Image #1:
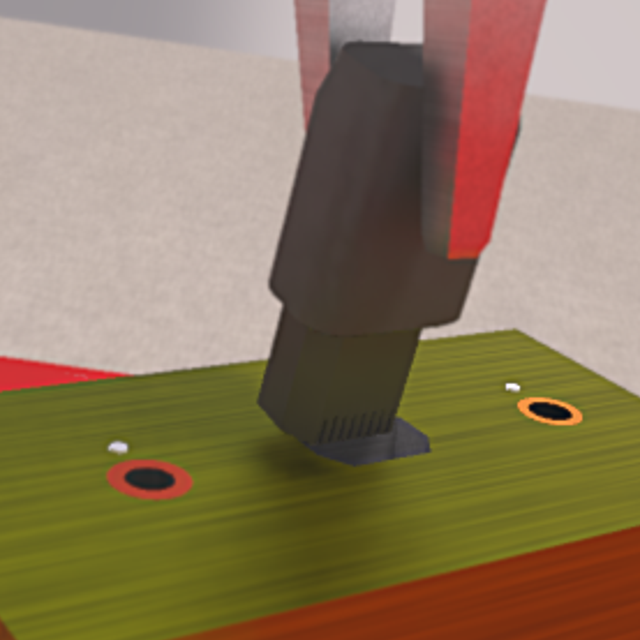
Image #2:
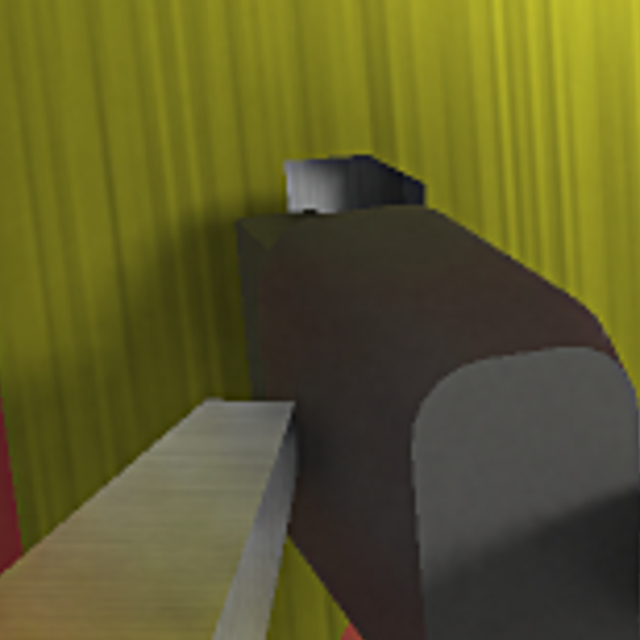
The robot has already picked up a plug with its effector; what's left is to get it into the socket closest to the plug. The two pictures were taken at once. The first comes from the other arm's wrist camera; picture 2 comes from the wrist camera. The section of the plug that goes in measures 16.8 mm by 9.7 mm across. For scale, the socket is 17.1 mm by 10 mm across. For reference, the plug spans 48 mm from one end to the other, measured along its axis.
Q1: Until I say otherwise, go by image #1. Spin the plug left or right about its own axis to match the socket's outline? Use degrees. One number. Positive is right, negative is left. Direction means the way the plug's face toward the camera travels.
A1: 0
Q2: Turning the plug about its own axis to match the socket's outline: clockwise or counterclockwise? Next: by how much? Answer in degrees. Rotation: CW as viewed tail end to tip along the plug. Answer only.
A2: 0°
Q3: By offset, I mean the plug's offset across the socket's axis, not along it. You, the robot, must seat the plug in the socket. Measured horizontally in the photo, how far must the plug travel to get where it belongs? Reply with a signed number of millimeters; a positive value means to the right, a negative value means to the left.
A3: +5.1 mm
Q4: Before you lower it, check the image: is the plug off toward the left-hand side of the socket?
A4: Yes
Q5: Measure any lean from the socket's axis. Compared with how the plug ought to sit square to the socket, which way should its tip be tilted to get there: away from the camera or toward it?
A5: Toward it
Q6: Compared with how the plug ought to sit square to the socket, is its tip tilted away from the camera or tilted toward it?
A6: Away from the camera
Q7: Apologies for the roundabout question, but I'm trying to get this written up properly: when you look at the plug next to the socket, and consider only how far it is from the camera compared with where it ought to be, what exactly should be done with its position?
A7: Move it closer to the camera
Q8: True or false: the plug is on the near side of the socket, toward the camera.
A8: False
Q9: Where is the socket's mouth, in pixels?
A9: (369, 441)
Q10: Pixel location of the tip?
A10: (331, 418)
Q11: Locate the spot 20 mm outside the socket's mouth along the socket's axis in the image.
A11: (393, 291)
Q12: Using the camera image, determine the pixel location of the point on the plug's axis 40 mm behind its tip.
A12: (414, 129)
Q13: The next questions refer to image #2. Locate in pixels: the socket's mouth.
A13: (363, 270)
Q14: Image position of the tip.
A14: (310, 322)
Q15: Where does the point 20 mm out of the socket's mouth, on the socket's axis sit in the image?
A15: (393, 343)
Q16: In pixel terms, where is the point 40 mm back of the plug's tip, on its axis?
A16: (485, 493)
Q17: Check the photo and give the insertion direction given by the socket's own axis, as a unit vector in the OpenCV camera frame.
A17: [-0.19, -0.28, 0.94]
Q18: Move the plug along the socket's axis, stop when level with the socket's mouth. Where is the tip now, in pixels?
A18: (308, 316)
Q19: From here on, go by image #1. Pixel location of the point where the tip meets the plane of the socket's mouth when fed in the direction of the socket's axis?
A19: (329, 430)
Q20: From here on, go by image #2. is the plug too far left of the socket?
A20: yes
